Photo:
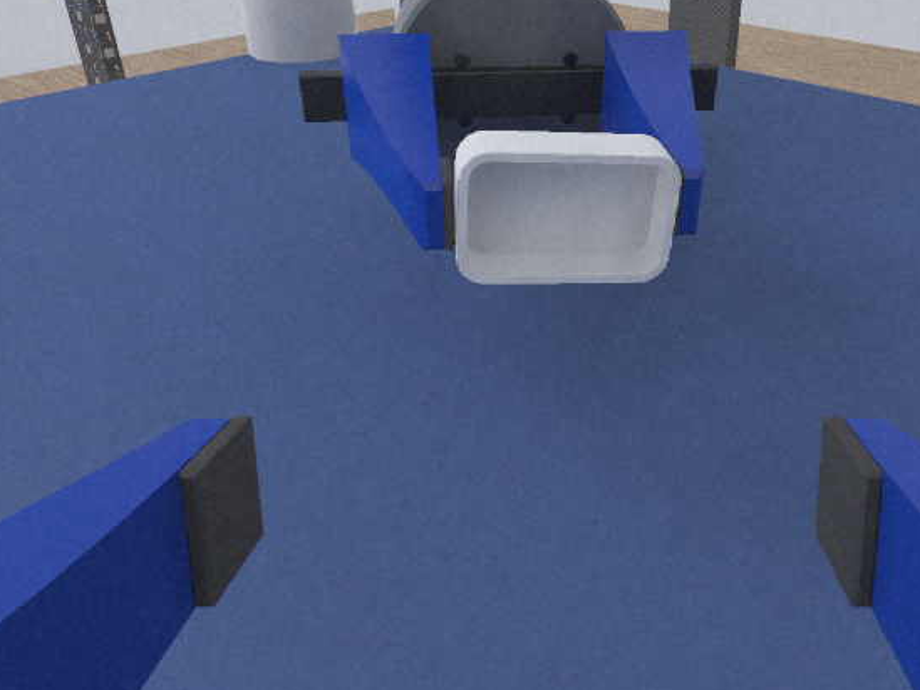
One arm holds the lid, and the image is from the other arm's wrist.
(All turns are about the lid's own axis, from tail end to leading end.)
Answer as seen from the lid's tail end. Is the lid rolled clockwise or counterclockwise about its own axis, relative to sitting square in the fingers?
counterclockwise
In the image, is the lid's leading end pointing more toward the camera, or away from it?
toward
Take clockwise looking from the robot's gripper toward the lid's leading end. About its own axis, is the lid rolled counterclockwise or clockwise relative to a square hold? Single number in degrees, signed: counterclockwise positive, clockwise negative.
3
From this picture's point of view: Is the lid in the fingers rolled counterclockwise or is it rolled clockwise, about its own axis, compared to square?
clockwise
